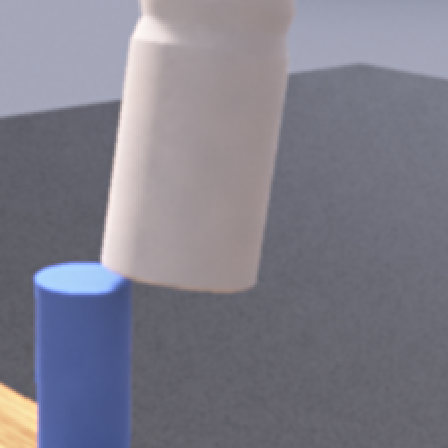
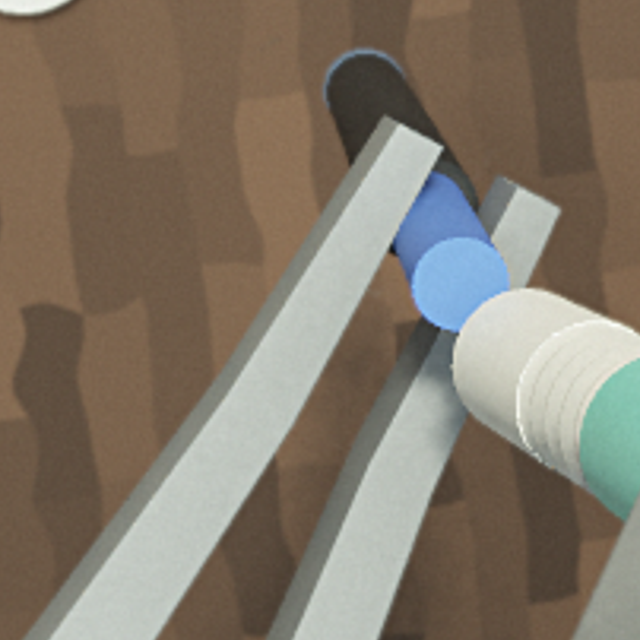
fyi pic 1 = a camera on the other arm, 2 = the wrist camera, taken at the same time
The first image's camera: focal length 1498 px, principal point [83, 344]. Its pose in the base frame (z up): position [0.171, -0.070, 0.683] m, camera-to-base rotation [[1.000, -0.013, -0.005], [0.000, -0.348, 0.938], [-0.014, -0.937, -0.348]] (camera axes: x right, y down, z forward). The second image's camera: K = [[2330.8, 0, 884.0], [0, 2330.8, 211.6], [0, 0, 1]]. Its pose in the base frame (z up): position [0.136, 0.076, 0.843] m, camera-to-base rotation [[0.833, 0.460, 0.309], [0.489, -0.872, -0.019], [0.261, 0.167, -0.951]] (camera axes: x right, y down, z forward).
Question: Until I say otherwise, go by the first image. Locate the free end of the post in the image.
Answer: [83, 278]

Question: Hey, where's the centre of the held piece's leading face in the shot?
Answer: [177, 275]

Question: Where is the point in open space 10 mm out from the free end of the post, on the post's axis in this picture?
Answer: [83, 160]

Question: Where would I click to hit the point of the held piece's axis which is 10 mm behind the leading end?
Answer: [195, 152]

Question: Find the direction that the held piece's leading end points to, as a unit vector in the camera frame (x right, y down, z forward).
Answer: [-0.13, 0.97, 0.22]

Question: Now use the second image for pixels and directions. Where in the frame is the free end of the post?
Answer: [461, 284]

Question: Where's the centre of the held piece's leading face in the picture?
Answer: [522, 360]

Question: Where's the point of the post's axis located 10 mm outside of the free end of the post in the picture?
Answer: [473, 309]

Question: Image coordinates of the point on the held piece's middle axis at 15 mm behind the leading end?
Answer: [579, 392]

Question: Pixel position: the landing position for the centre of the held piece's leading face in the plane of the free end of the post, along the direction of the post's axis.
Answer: [520, 357]

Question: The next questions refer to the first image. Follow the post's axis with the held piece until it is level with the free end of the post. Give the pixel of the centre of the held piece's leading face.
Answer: [177, 290]

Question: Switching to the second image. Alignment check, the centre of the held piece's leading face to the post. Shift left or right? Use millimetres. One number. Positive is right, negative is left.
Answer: -5

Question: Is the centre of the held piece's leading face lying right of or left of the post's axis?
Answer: Right

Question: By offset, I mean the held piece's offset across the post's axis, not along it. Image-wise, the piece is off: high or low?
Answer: Low

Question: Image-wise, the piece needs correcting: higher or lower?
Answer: Higher

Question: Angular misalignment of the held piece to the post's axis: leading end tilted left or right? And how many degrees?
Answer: 10 deg left

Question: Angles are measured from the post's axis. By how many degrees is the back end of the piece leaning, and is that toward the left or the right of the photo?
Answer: 10°, toward the right.

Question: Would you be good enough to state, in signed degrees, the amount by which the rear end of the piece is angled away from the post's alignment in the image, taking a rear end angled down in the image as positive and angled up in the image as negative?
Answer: -3°

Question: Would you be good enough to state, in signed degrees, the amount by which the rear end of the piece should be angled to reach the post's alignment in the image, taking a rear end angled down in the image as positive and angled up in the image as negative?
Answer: +3°

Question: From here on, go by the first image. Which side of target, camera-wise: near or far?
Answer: Near.
